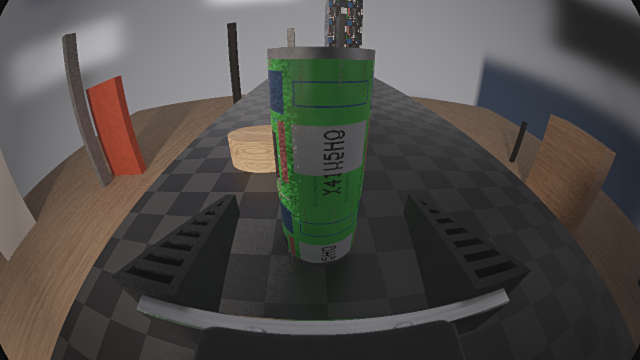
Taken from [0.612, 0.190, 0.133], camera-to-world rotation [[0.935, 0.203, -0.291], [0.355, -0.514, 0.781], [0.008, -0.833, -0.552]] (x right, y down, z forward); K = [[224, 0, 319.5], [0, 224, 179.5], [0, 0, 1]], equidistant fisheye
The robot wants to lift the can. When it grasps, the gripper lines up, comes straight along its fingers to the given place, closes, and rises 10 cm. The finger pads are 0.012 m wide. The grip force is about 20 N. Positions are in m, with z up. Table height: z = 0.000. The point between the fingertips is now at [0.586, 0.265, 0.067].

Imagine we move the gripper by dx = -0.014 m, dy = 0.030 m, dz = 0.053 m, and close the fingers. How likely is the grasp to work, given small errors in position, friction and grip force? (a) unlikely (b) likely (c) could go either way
b
